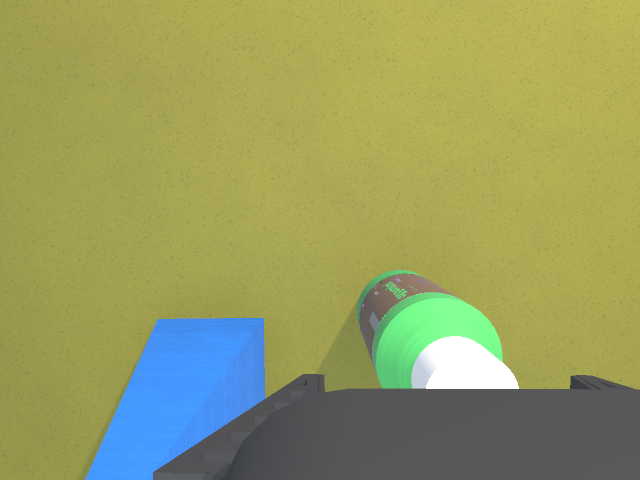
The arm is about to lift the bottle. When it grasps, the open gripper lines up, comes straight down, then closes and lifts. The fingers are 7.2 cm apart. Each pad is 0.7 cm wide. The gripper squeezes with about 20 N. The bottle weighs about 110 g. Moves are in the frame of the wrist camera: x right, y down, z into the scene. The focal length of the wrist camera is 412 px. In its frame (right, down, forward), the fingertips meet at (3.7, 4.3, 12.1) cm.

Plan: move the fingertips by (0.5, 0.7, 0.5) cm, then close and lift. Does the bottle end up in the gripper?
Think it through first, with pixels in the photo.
Open fingertips: (340, 401) and (575, 402)
Their height above the table: 10.1 cm
Way in: clear.
The fingers overlap it by 0.6 cm from their tips.
Width at the pads: 2.7 cm
Once gripped, the pads press on it head-on.
Weight: about 110 g
Center of mass: (420, 337), 0.4 cm horizontally from the middle of where it's gripped
The pads can hold that.
Answer: Yes.
